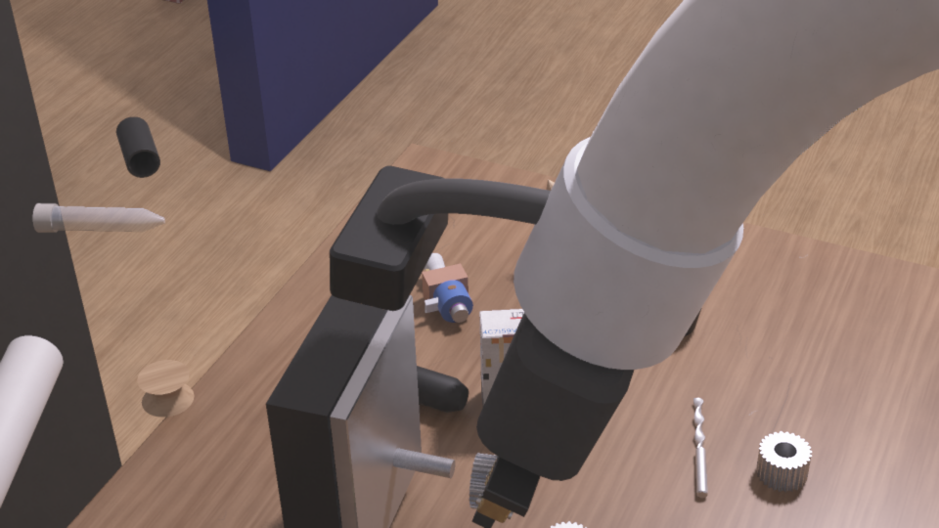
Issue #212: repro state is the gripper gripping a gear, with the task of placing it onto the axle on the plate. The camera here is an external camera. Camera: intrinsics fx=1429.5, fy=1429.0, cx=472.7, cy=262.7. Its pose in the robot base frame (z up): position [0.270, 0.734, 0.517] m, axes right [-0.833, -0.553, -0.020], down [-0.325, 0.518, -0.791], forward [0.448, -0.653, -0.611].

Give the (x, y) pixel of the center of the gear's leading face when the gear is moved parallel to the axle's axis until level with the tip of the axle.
[453, 476]

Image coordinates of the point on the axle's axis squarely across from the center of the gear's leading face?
[473, 473]

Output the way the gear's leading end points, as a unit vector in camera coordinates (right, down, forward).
[-0.98, -0.10, 0.17]

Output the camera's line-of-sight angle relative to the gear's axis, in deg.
81°

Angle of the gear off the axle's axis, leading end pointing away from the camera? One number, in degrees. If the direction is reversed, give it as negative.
-3

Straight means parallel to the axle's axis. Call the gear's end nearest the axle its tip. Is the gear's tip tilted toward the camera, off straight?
Yes.

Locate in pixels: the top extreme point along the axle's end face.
[454, 459]

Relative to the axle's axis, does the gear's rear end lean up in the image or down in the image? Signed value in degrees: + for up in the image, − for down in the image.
5

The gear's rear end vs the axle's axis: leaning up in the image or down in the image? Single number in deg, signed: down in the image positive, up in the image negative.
-5

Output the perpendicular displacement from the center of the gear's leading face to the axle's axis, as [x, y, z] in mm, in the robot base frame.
[-0.4, 1.3, 6.1]

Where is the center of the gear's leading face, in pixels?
[474, 480]

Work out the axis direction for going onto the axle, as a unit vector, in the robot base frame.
[0.96, 0.29, 0.00]

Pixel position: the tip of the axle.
[452, 469]
